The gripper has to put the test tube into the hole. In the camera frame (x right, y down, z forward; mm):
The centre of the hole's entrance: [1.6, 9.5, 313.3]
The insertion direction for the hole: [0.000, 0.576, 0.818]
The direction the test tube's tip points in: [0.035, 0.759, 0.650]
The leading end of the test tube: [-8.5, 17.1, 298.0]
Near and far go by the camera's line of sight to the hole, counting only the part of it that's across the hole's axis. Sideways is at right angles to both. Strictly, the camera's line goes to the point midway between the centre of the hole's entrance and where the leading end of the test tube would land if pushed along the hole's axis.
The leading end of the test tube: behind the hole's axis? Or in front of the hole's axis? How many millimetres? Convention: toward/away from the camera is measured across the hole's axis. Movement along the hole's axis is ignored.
in front, 14.8 mm
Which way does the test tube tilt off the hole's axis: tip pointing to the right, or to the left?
right
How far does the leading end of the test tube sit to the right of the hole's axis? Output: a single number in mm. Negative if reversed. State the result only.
-10.4
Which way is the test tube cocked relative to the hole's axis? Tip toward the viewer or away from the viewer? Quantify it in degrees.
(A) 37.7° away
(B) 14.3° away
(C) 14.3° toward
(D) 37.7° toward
C
